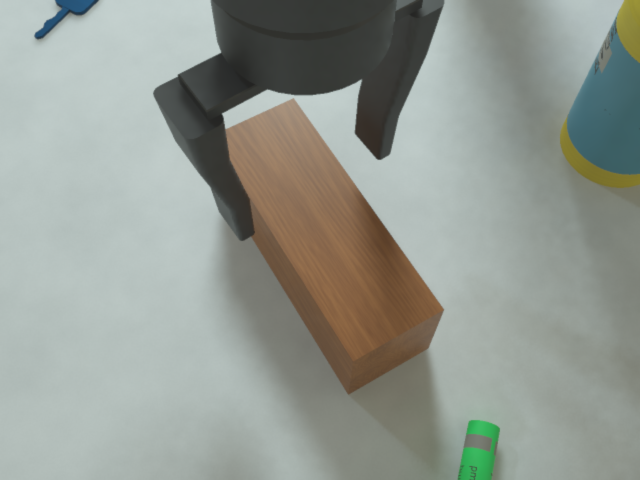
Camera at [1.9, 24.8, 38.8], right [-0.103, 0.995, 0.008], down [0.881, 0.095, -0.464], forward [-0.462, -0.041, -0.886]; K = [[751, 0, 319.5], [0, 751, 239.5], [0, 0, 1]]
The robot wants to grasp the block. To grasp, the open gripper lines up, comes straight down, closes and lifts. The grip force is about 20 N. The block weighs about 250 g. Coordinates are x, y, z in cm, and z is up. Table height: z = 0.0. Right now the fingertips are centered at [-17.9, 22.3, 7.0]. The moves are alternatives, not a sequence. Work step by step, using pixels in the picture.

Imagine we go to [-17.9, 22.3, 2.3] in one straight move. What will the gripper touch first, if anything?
Path of the gripper's tip: [306, 180] to [307, 225]
Height above the table: 7.0 cm to 2.3 cm
Nothing is in the way.
Answer: Nothing

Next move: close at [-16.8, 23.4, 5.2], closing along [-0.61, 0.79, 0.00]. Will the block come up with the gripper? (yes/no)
Open fingertips: [263, 253] and [384, 188]
Their height above the table: 5.2 cm
Way in: clear.
The fingers overlap it by 0.3 cm from their tips.
They meet a corner or a slope.
That's too steep for friction to hold.
Answer: no
